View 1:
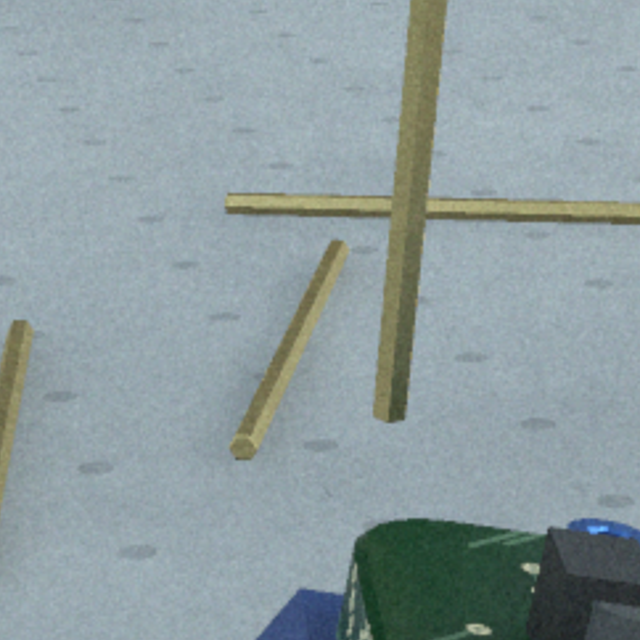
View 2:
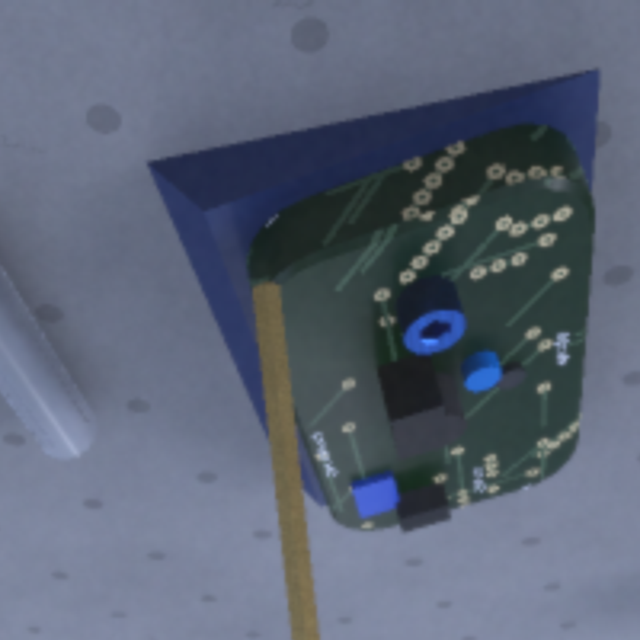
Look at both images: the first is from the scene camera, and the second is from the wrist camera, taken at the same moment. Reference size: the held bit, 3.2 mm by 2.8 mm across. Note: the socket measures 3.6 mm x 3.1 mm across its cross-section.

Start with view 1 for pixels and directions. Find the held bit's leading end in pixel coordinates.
(389, 415)
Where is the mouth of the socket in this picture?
(612, 536)
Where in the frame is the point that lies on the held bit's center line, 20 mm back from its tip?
(409, 203)
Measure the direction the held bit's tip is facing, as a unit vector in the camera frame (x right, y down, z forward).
[-0.05, 0.84, 0.55]
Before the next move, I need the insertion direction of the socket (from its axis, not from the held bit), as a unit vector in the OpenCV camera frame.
[-0.17, 0.92, 0.35]
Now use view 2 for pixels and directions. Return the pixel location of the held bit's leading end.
(265, 288)
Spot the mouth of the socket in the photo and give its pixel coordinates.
(435, 332)
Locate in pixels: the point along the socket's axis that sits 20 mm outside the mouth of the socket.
(476, 478)
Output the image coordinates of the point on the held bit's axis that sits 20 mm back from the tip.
(287, 475)
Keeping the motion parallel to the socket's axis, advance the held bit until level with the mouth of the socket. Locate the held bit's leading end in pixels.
(263, 277)
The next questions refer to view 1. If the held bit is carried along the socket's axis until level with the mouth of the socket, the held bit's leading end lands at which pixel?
(386, 431)
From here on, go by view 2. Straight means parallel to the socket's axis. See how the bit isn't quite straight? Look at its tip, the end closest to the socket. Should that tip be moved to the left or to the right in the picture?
Left
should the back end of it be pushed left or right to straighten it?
right
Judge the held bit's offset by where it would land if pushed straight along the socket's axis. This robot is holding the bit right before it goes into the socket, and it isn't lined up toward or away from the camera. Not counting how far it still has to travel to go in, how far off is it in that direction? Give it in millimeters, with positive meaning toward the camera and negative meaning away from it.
+17.8 mm
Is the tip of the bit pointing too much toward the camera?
Yes
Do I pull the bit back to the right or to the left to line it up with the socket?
right
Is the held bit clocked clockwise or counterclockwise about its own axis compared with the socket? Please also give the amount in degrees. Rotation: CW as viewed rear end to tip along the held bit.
Can't tell exactly from this view: probably between 30° clockwise and 7° counterclockwise. I'd look again from closer, or from another side.
